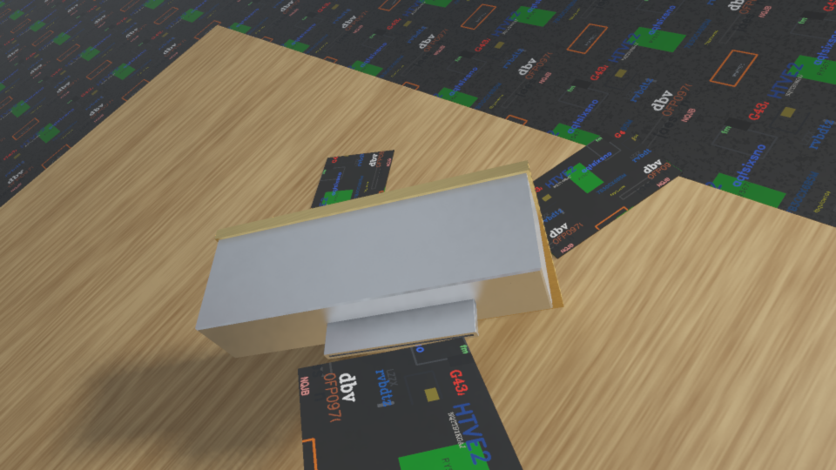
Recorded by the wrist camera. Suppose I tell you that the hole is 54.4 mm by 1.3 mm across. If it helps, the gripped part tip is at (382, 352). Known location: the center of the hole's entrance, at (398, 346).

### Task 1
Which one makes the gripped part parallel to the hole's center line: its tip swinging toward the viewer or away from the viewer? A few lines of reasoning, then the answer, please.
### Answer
If it were straight, the gripped part would be seen about 65° from end-on
It's seen about 43° from end-on
Its rear end leans 65 - 43 = 22° toward the viewer, so its tip points away from the viewer
So: toward

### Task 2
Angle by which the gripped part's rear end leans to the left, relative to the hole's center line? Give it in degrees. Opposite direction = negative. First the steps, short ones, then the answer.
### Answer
Tip at (382, 352)
30 mm back along its center line: (401, 426)
If it were straight, that would be at (378, 449)
The difference has a component of 21.7 px to the right
At about 3.55 px/mm, that's 21.7 / 3.55 = 6.1 mm
Its rear end leans asin(6.1 / 30) = 12° that way, so its tip points to the left
So: -12

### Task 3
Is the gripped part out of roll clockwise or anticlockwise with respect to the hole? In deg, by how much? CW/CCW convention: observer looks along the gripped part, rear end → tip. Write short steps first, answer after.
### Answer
Across its tip, its midline runs from (302, 368) to (459, 338)
Matched to the hole, that would run from (310, 385) to (455, 319)
So it's rolled about 18° clockwise
So: clockwise, 18°

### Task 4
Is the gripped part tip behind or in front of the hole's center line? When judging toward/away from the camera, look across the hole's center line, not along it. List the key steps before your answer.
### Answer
Tip at (382, 352), hole at (398, 346)
Gap along the axis ≈ 10.1 mm
Pushed straight in, it lands at (384, 324)
Its miss has a component of 21.0 px toward the viewer
Scale that way ≈ 1.35 px/mm
Offset = 21.0 / 1.35 = 15.6 mm
So: in front

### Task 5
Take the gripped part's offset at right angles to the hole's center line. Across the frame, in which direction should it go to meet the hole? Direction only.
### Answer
right

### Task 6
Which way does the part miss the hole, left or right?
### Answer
left

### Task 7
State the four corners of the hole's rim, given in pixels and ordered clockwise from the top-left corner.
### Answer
(330, 355), (470, 334), (471, 336), (332, 356)

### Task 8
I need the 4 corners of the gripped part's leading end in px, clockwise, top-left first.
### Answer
(302, 367), (459, 337), (459, 339), (302, 369)

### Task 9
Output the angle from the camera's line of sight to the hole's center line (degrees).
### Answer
64°

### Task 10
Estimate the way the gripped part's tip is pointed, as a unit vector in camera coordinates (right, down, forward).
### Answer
[-0.22, -0.50, 0.84]
